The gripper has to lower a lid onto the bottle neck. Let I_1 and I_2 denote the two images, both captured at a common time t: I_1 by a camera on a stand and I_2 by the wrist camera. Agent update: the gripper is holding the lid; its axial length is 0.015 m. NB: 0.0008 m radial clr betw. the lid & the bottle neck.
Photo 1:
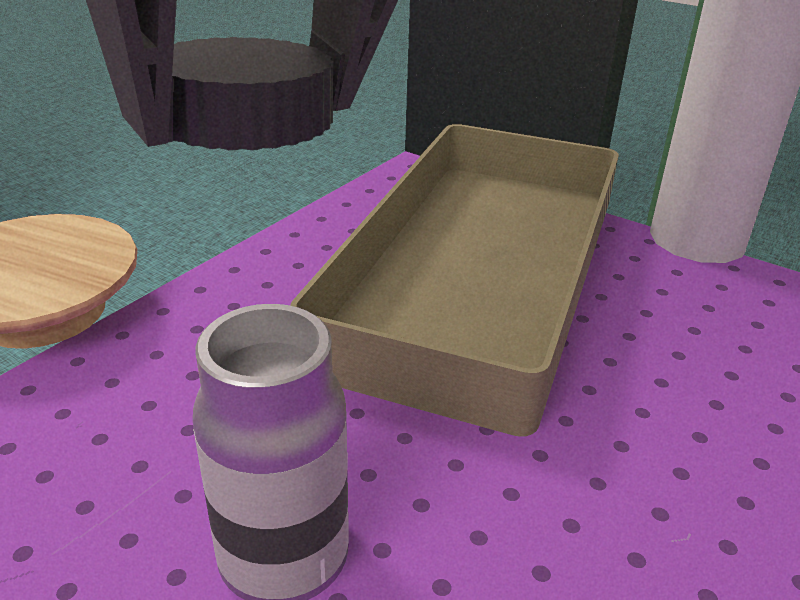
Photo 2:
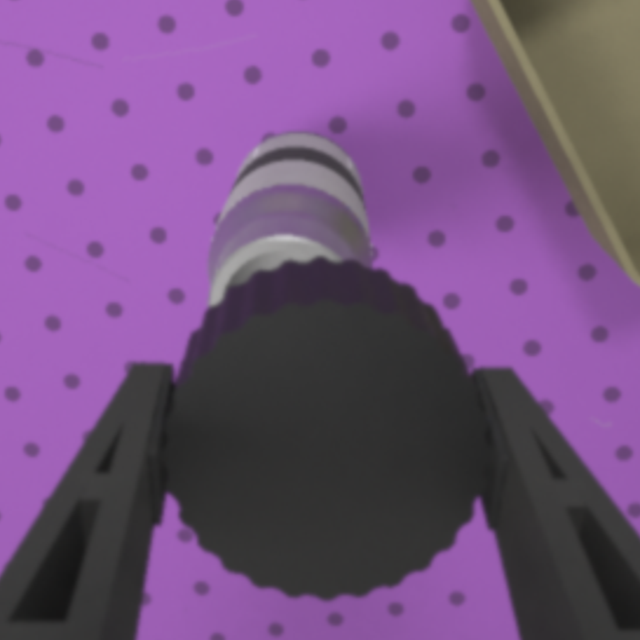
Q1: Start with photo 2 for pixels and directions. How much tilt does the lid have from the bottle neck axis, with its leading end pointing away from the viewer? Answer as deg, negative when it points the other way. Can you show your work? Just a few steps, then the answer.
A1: If it were straight, the lid would be seen about 32° from end-on
It's seen about 31° from end-on
Its rear end leans 32 - 31 = 1° toward the viewer, so its leading end points away from the viewer
So: 1
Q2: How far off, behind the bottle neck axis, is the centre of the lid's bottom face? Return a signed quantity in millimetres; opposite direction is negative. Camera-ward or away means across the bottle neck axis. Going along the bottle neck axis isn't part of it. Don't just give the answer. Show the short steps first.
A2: Photo 2: leading end at (320, 392), bottle neck at (284, 311)
Photo 1: leading end at (244, 119), bottle neck at (264, 340)
Let g be the gap along the axis, d the offset away from photo 2's camera, and s the offset to the right in photo 2
s ≈ 7.5 mm
In photo 2 it looks 11.0 mm out along the axis: 0.45 g + 0.89 d - 0.04 s = 11.0
In photo 1 it looks 54.3 mm out along the axis: 0.8 g - 0.55 d + 0.26 s = 54.3
Solving: g = 55.0 mm, d = -15.1 mm
So: -15.1
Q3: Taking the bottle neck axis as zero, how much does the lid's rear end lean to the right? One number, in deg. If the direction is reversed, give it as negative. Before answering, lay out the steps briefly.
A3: Leading end at (320, 392)
10 mm back along its center line: (324, 433)
If it were straight, that would be at (320, 434)
The difference has a component of 3.8 px to the right
At about 7.3 px/mm, that's 3.8 / 7.3 = 0.5 mm
Its rear end leans asin(0.5 / 10) = 3° that way, so its leading end points to the left
So: 3
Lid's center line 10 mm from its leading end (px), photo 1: (242, 78)
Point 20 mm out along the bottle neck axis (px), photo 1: (258, 277)
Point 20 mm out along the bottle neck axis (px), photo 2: (279, 358)
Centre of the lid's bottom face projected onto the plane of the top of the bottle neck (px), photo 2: (322, 249)
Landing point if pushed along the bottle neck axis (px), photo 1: (261, 304)
